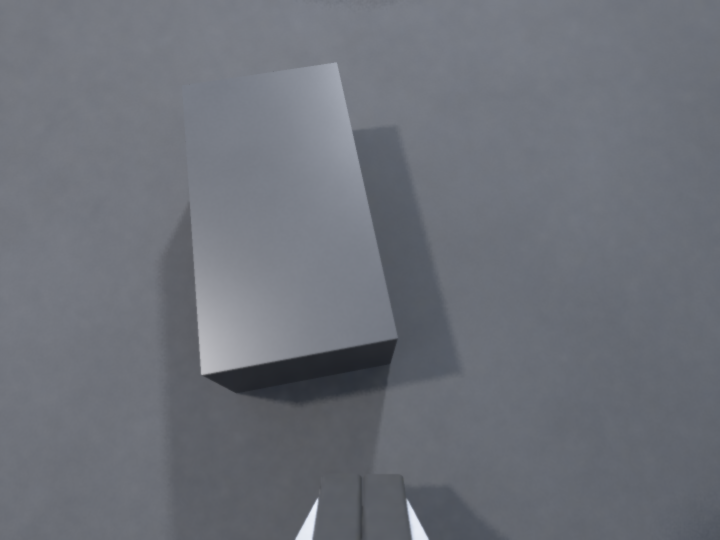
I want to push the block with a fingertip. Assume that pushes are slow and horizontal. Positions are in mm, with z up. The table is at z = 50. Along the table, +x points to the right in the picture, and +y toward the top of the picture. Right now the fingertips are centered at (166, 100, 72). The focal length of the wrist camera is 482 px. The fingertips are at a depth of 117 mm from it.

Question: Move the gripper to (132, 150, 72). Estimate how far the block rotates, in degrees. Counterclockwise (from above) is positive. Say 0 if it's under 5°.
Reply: -18
